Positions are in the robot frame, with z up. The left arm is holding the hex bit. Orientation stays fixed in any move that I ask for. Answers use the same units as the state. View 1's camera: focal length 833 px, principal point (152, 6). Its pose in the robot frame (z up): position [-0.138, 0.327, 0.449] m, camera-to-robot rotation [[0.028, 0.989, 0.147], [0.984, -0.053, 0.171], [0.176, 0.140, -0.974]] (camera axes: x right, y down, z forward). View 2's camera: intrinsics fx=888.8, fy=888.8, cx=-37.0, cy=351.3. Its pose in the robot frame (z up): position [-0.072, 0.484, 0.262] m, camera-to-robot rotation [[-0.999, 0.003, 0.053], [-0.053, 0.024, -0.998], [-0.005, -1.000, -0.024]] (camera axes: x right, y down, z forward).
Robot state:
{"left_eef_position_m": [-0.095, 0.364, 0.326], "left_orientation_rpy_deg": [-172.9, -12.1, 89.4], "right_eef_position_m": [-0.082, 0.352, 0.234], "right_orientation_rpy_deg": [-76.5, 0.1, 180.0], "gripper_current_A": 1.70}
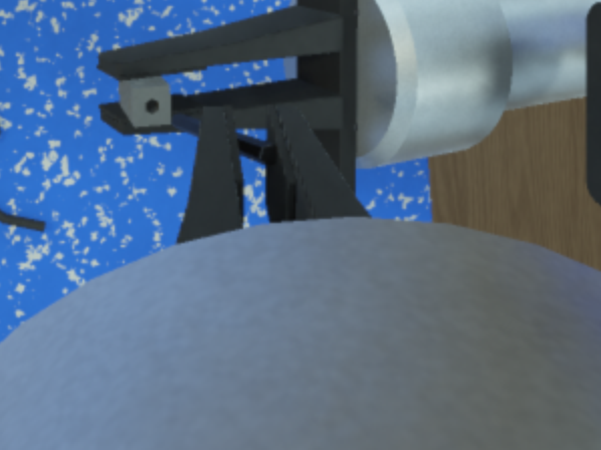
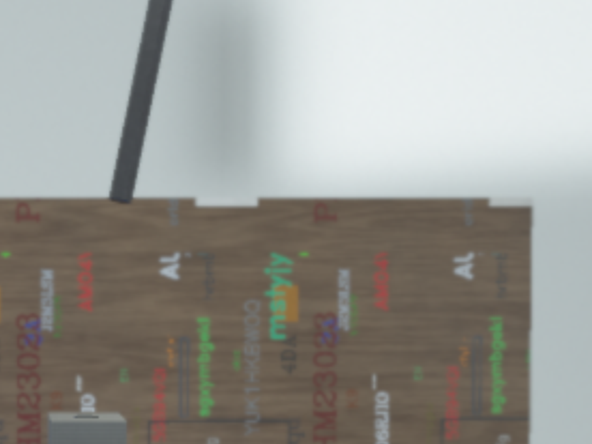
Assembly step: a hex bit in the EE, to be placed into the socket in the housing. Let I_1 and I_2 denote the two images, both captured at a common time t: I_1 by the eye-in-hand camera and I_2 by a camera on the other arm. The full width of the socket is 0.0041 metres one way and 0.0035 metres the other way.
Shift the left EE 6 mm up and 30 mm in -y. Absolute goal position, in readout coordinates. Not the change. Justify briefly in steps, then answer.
Now at [-0.095, 0.364, 0.326]
Move by [0.000, -0.030, 0.006]
x: -0.095 + 0.000 = -0.095
y: 0.364 - 0.030 = 0.334
z: 0.326 + 0.006 = 0.332
Final answer: [-0.095, 0.334, 0.332]
